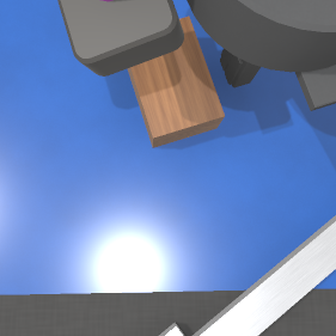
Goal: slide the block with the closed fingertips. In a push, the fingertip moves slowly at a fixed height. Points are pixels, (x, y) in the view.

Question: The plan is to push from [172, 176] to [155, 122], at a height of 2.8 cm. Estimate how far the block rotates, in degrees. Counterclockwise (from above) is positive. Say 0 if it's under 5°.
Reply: -13
